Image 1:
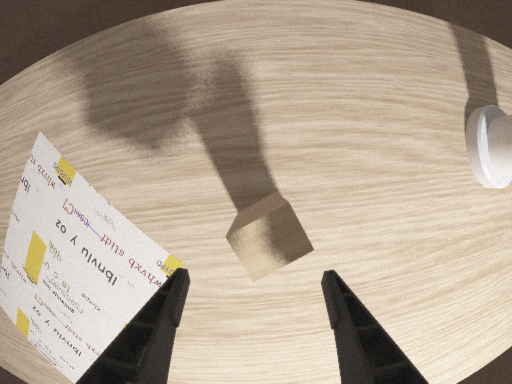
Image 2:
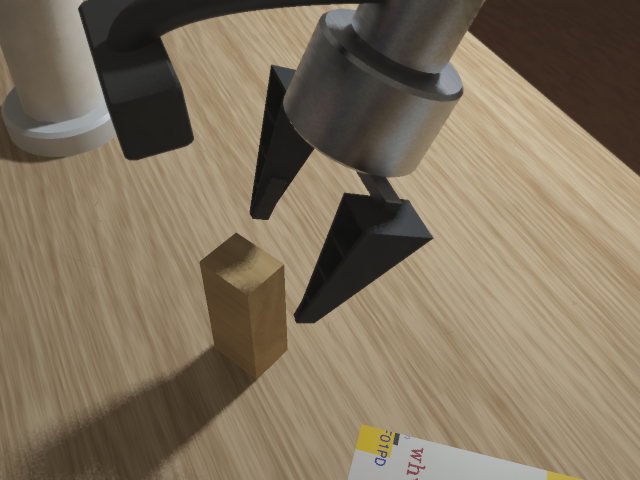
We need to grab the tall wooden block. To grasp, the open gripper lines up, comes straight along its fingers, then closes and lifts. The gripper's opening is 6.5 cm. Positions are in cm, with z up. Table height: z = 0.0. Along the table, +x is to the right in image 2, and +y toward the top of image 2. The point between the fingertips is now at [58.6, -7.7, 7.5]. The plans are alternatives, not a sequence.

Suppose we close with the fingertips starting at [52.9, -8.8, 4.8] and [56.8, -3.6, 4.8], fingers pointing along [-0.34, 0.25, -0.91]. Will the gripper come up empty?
No

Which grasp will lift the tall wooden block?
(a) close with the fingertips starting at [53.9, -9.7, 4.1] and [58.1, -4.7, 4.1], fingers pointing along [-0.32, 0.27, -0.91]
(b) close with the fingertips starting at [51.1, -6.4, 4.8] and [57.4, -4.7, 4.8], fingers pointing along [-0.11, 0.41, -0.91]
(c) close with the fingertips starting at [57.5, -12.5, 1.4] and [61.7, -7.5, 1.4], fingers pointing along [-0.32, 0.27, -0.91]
(a)

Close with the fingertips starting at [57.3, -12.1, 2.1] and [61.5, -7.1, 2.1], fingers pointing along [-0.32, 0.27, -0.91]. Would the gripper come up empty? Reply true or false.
true

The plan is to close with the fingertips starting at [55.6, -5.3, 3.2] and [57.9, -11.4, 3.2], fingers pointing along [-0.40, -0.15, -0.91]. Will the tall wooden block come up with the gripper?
Yes.

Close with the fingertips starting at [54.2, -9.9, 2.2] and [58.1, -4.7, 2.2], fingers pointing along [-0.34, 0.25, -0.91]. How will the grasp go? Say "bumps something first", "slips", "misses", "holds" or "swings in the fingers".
holds

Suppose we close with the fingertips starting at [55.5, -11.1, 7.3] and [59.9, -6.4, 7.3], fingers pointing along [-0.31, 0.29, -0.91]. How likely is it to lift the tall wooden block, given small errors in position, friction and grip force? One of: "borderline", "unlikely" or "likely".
likely

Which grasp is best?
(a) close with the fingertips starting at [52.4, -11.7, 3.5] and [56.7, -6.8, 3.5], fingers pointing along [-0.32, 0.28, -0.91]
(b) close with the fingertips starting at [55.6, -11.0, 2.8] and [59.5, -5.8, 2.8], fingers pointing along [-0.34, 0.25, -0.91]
(b)
